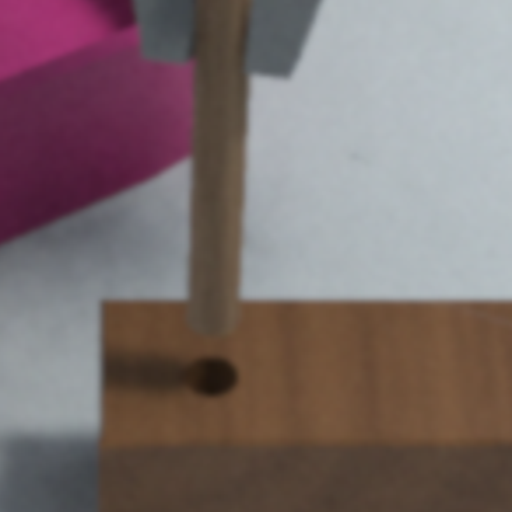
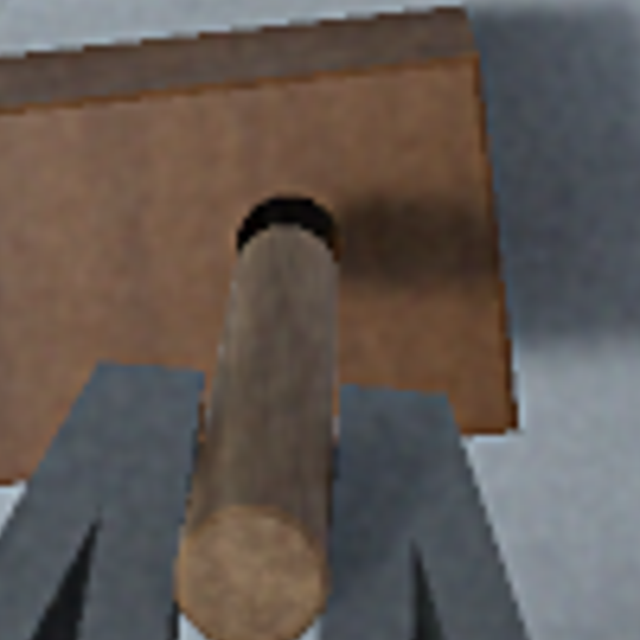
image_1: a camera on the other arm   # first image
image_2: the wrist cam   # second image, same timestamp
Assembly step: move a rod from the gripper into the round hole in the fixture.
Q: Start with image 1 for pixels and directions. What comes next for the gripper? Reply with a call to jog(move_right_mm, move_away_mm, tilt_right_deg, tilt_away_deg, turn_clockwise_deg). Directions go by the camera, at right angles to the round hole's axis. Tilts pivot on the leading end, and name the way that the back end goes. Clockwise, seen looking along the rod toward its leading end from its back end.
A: jog(0.0, 0.2, 0, 0, 0)
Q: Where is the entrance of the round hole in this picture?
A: (211, 376)
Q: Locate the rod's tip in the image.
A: (213, 320)
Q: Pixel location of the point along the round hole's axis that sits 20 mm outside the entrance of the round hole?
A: (218, 205)
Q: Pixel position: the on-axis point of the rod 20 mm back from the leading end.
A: (219, 141)
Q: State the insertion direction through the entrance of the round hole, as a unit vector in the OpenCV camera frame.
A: [-0.08, 0.73, 0.68]
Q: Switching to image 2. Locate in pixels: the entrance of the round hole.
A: (288, 246)
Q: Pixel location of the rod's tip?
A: (285, 276)
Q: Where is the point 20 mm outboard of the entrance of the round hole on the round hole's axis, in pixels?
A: (276, 353)
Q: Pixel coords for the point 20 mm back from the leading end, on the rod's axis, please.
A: (272, 396)
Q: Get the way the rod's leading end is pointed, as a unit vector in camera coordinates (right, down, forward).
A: [0.02, -0.10, 0.99]
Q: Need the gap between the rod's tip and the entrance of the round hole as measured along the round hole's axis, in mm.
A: 7.0
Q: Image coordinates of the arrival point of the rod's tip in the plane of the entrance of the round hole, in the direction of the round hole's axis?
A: (289, 242)
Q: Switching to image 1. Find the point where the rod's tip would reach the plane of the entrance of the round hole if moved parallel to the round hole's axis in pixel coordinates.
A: (210, 377)
